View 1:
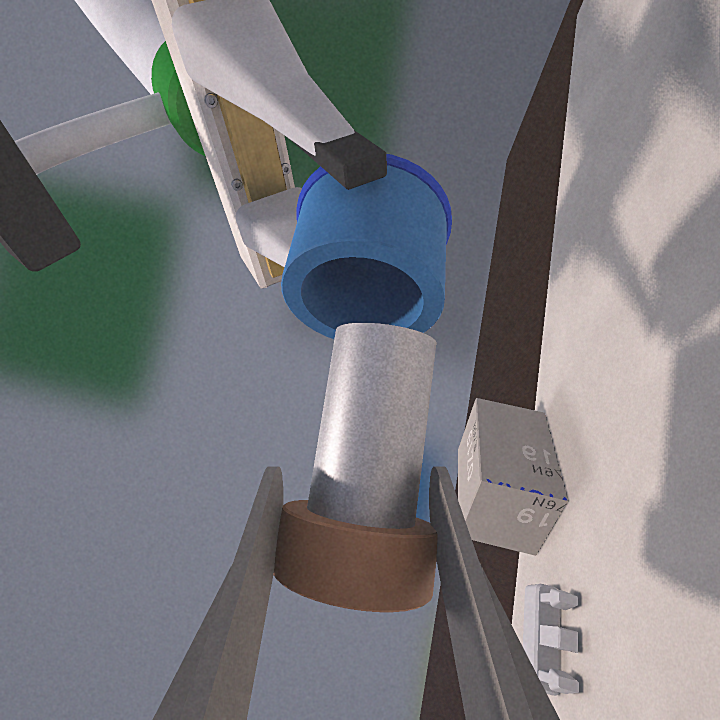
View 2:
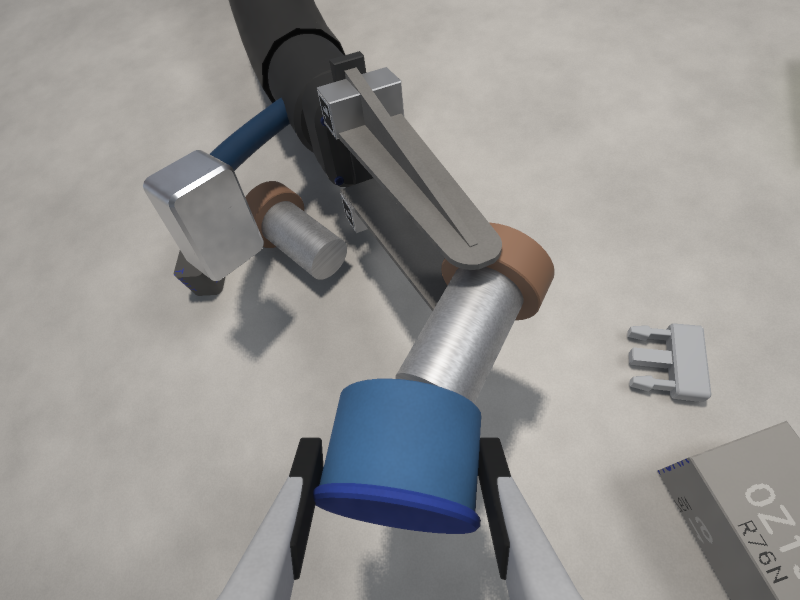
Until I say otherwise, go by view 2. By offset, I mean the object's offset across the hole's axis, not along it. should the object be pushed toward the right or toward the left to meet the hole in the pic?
toward the left
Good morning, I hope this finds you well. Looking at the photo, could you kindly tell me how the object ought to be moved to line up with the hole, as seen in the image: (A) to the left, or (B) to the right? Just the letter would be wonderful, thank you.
A
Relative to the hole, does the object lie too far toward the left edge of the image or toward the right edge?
It lies too far toward the right edge.
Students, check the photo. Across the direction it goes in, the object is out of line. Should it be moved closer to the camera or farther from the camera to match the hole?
Closer
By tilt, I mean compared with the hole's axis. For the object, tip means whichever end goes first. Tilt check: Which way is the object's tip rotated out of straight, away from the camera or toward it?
The tip is rotated 5° away from the camera.
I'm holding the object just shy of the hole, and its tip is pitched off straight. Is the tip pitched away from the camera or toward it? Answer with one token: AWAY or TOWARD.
AWAY
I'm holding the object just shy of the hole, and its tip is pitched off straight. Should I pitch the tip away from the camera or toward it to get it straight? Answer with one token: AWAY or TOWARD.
TOWARD
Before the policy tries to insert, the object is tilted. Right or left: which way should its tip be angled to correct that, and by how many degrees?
Right, 20 degrees
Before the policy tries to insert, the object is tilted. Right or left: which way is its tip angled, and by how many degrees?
Left, 20 degrees
